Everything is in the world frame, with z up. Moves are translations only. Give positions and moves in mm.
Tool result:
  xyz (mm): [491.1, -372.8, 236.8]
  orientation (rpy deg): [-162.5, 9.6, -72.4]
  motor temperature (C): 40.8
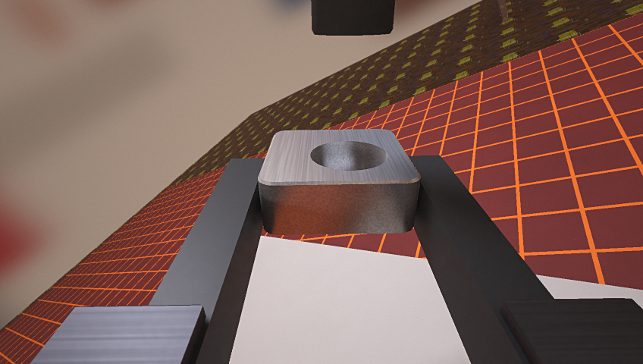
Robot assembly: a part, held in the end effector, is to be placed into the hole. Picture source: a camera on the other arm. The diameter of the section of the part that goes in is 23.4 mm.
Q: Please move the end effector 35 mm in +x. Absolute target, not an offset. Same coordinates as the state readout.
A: [526.1, -372.8, 236.8]
